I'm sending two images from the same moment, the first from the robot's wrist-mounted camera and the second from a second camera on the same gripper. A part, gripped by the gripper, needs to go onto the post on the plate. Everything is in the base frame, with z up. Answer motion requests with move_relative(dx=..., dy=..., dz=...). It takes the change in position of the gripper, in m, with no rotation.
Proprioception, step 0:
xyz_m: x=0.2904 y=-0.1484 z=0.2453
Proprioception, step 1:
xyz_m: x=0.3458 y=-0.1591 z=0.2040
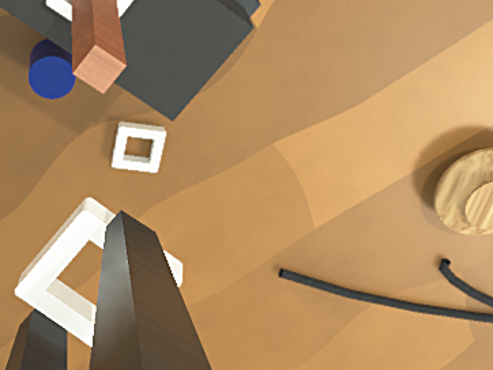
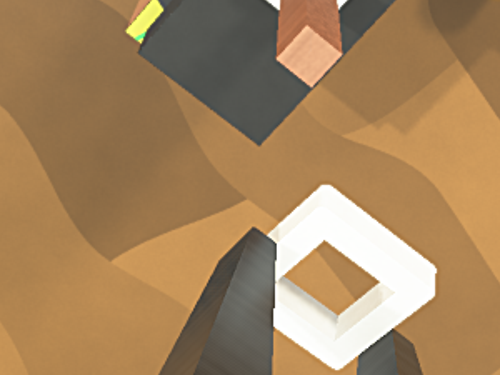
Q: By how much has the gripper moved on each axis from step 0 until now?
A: x=0.0554 y=-0.0107 z=-0.0413
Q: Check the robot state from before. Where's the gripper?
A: x=0.3458 y=-0.1591 z=0.2040
